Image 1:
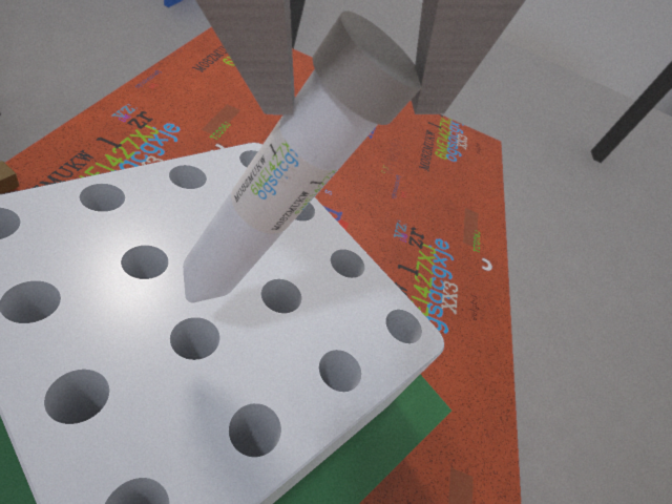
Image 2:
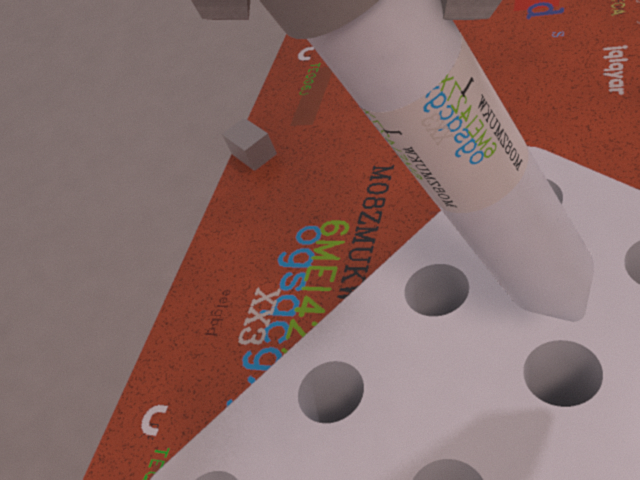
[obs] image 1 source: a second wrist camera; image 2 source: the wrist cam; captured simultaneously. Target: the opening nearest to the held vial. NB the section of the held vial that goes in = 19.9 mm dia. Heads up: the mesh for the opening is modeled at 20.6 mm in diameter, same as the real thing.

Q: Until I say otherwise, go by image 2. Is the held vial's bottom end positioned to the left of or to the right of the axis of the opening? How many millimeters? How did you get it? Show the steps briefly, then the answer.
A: Tip at [575, 312], opening at [562, 372]
Gap along the axis ≈ 28.9 mm
Pushed straight in, it lands at [577, 372]
Its miss has a component of 14.6 px right
Scale that way ≈ 3.92 px/mm
Offset = 14.6 / 3.92 = 3.7 mm
=> 3.7 mm right
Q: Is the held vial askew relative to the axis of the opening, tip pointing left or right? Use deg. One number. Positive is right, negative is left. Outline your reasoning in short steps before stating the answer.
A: Tip at [575, 312]
50 mm back along its center line: [490, 189]
If it were straight, that would be at [569, 164]
The difference has a component of 80.4 px left
At about 5.44 px/mm, that's 80.4 / 5.44 = 14.8 mm
Its upper end leans asin(14.8 / 50) = 17° that way, so its tip points right
=> +17
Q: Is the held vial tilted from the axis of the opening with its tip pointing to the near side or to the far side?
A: far side
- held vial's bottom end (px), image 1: [191, 297]
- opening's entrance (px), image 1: [195, 337]
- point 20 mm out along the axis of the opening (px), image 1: [199, 312]
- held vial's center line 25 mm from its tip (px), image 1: [218, 262]
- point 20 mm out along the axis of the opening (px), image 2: [559, 332]
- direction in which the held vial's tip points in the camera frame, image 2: [0.56, 0.55, 0.62]
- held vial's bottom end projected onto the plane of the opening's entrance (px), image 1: [186, 335]
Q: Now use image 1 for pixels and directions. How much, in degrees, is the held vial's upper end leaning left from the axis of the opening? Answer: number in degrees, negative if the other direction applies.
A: -17
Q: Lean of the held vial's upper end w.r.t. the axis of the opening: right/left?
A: right
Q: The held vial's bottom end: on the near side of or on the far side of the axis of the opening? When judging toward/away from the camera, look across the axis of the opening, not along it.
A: far side
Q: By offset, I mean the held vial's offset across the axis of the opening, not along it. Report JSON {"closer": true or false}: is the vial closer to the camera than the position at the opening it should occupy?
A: {"closer": false}
